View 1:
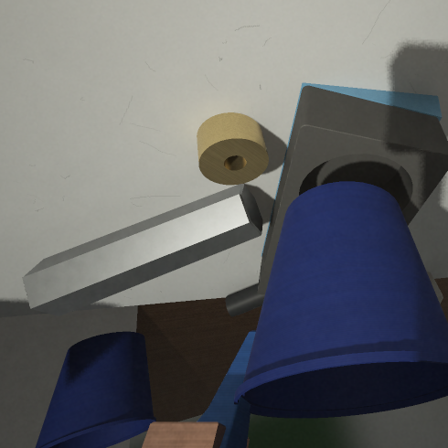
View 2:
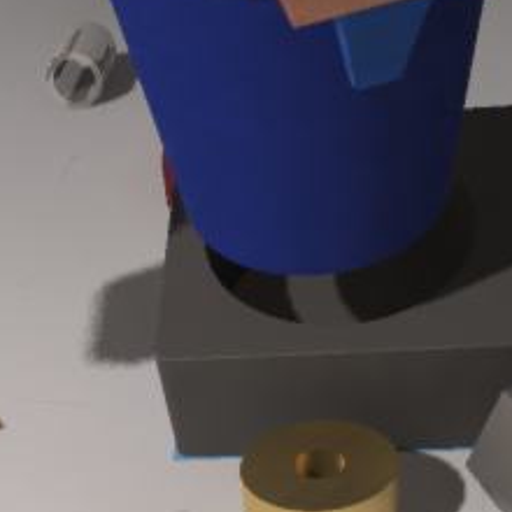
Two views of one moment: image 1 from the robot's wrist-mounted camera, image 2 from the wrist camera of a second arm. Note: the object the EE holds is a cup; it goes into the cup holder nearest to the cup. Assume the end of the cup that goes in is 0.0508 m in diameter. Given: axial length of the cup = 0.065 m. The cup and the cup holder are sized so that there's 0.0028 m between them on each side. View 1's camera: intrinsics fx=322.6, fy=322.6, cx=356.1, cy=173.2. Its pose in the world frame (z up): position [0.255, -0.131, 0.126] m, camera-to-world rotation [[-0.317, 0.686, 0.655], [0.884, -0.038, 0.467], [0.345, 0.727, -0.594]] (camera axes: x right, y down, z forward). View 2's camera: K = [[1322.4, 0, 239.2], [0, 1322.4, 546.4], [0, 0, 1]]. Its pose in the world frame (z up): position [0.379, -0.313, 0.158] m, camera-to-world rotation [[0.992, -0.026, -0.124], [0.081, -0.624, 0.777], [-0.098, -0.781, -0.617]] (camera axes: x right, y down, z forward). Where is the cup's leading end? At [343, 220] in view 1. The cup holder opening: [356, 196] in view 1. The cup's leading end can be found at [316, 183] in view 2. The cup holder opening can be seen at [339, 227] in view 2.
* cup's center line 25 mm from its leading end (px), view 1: [347, 273]
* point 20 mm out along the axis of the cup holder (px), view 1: [360, 229]
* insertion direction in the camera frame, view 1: [-0.08, -0.71, 0.70]
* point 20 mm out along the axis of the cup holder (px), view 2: [333, 148]
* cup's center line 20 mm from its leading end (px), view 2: [308, 94]
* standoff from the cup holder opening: 18.9 mm
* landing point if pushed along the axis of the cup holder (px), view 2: [322, 257]
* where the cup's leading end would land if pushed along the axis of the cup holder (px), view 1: [341, 189]
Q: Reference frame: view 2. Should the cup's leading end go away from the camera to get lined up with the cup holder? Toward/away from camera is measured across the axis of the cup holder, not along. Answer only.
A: yes
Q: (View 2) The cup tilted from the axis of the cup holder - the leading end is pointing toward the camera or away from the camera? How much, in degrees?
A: 0.4° toward
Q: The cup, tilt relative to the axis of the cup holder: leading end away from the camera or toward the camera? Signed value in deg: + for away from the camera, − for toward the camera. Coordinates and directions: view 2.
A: -0.4
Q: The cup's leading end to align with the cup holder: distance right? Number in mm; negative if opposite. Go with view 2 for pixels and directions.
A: +4.0
